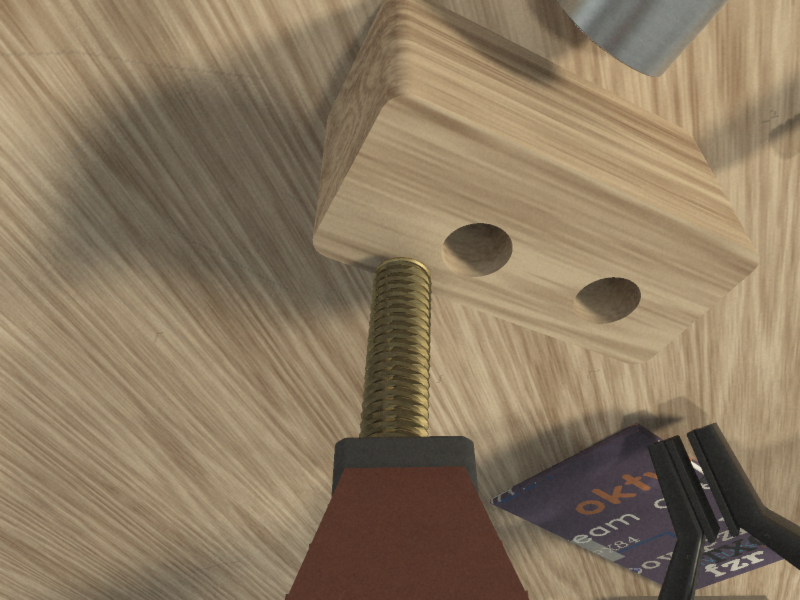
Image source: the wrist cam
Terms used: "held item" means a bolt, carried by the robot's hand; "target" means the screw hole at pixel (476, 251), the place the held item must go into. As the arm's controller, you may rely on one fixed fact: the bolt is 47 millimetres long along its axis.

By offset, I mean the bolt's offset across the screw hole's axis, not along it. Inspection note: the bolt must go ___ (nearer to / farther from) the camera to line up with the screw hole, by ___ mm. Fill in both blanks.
Nearer to, 2.3 mm
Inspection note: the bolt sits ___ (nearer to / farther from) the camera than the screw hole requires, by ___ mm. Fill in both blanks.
Farther from, 2.3 mm
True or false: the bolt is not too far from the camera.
False
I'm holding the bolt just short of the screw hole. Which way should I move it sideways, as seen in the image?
Right.
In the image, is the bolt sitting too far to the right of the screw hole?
No
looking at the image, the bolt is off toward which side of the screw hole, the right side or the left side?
the left side
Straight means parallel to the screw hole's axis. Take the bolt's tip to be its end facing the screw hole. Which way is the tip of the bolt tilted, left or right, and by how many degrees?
Right, 3 degrees
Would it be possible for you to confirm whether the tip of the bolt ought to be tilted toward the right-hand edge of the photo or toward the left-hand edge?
It ought to be tilted toward the left-hand edge.
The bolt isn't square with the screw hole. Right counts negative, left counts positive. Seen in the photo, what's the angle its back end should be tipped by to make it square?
-3°
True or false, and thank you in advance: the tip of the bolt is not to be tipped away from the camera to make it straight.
False
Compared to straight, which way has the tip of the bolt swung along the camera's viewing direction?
Toward the camera
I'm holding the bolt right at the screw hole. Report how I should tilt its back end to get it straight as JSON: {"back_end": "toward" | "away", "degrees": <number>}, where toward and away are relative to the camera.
{"back_end": "toward", "degrees": 3}
